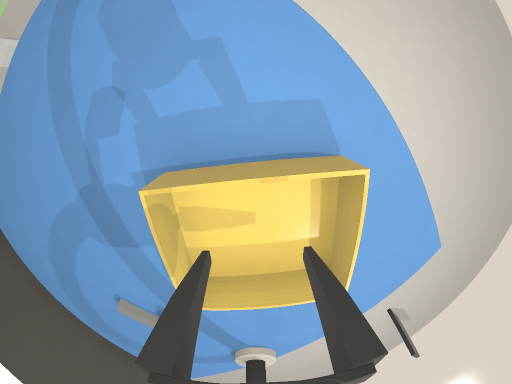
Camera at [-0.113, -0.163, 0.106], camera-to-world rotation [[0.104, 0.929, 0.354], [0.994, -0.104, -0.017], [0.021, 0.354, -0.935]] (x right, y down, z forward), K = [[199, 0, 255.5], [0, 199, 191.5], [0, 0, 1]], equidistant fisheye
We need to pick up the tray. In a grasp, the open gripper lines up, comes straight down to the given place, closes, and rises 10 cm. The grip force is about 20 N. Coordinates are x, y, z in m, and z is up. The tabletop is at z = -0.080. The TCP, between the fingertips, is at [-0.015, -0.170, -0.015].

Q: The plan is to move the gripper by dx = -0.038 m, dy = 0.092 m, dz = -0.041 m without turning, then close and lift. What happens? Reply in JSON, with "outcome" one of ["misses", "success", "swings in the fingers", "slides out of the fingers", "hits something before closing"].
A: {"outcome": "success"}

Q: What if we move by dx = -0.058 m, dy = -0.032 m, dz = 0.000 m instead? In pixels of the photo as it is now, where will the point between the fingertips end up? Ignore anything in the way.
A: [200, 189]

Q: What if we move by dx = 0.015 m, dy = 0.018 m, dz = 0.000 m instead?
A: [280, 266]
